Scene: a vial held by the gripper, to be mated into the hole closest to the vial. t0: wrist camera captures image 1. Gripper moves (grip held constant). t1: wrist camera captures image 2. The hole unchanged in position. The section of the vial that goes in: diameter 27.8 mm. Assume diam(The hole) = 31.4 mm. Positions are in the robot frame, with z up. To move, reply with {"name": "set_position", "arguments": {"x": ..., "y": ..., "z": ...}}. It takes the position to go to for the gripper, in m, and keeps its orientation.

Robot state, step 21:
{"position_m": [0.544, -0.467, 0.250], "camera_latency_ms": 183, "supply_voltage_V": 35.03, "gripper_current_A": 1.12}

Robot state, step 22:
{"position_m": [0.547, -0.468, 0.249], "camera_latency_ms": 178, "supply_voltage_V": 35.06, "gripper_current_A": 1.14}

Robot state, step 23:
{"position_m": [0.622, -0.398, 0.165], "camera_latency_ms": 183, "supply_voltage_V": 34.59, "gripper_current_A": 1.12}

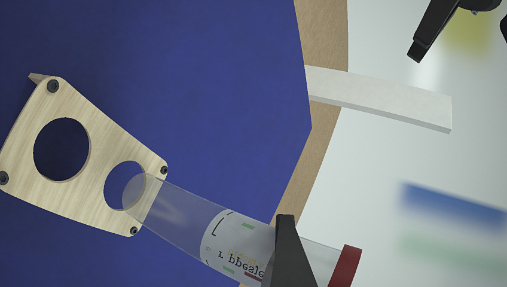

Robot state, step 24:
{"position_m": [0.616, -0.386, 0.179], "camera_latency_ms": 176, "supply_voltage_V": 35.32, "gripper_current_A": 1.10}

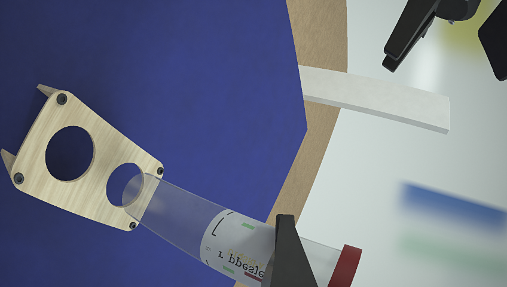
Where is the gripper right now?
[0.616, -0.386, 0.179]
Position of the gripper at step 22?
[0.547, -0.468, 0.249]
